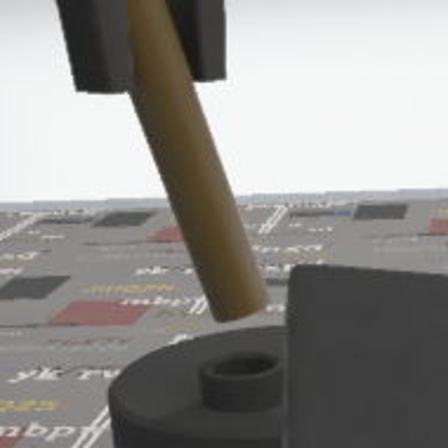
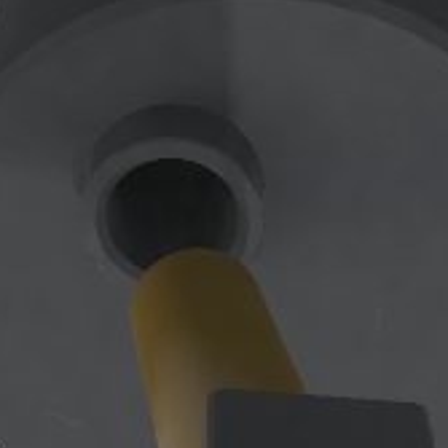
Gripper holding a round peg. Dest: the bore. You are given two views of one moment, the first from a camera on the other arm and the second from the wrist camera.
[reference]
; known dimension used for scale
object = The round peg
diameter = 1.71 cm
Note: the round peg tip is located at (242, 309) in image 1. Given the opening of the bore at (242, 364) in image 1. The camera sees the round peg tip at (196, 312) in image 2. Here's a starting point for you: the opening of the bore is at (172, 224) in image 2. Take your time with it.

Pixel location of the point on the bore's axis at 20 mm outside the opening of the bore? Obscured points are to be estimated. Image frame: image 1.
(236, 294)
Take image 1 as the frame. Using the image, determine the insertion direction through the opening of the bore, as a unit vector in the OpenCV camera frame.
[0.05, 0.93, 0.36]
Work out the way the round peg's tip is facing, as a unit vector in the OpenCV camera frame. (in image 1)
[0.30, 0.87, 0.39]
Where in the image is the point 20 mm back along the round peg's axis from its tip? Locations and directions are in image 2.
(217, 374)
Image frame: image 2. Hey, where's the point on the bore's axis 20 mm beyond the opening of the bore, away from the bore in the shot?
(167, 306)
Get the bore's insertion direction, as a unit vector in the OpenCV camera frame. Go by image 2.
[-0.03, -0.65, 0.76]
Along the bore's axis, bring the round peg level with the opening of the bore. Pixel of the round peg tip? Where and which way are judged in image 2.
(199, 254)
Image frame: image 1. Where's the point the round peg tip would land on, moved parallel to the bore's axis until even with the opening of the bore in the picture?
(246, 357)
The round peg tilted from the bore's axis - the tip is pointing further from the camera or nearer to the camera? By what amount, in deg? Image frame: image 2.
Further, 12 degrees
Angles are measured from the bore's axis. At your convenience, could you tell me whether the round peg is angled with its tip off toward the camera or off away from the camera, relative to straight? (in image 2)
Away
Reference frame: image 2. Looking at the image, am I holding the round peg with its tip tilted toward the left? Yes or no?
Yes
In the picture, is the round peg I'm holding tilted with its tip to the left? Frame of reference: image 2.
Yes
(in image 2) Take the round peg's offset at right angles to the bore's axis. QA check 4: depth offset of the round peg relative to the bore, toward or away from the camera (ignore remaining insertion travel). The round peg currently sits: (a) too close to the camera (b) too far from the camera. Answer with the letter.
b
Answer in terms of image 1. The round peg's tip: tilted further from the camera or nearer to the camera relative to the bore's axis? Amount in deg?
Further, 1 degree
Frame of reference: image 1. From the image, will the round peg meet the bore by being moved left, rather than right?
Yes
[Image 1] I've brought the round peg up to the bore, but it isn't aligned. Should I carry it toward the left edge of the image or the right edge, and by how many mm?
The left edge, 1.4 mm
